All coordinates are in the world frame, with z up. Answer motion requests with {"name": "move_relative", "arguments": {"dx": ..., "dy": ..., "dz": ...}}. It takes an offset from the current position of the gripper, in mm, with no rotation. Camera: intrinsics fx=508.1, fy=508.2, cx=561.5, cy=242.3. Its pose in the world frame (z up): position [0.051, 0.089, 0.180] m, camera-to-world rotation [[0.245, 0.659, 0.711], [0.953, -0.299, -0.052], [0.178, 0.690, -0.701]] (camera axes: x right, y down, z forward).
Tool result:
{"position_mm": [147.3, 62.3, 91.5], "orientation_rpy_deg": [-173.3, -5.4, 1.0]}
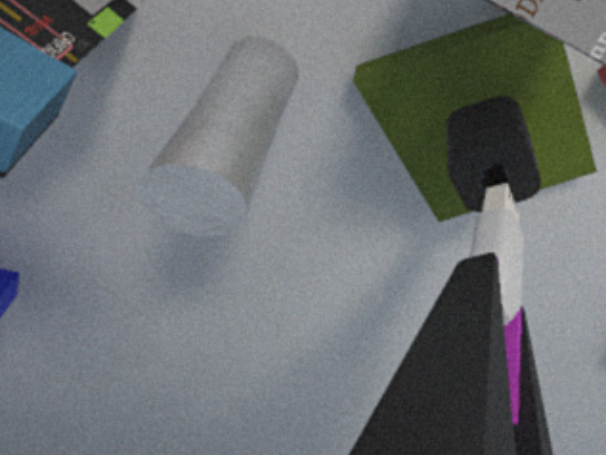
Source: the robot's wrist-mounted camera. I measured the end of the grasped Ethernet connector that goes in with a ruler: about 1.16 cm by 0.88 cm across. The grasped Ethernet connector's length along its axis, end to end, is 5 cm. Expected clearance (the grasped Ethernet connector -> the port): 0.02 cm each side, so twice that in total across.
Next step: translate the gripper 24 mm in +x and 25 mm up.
{"name": "move_relative", "arguments": {"dx": 24.0, "dy": 0.0, "dz": 25.0}}

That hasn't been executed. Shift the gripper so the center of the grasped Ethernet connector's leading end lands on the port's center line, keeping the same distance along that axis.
{"name": "move_relative", "arguments": {"dx": 1.1, "dy": -1.1, "dz": 0.0}}
